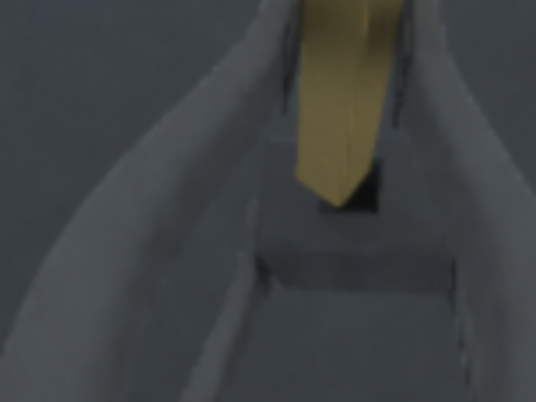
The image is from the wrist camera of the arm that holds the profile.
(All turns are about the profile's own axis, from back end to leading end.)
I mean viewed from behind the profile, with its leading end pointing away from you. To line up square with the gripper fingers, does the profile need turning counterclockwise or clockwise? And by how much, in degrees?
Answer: Counterclockwise, 29°
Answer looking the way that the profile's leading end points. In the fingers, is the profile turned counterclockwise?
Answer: No
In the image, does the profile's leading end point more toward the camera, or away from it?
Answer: Away
